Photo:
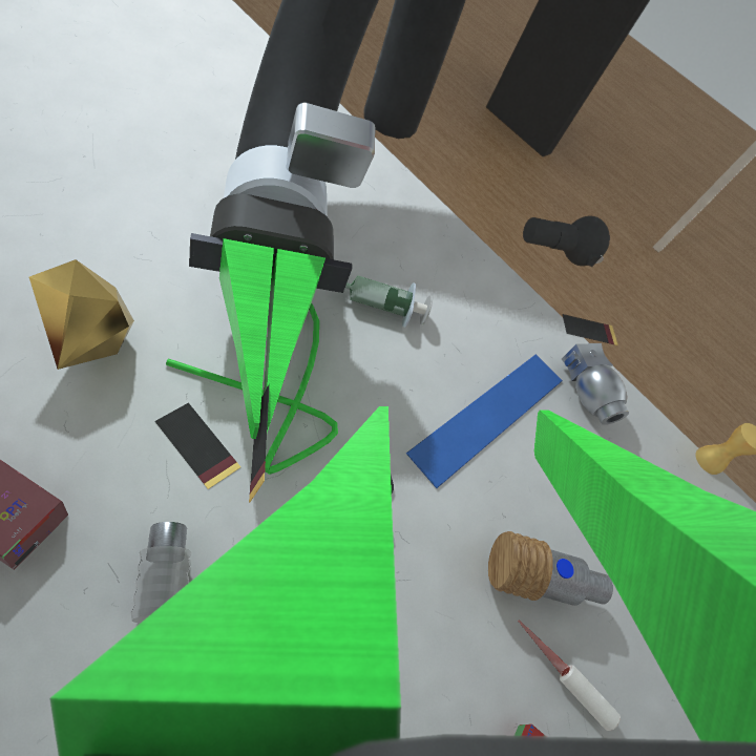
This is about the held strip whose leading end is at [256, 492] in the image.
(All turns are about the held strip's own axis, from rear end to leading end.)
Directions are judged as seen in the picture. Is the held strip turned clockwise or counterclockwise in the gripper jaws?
clockwise
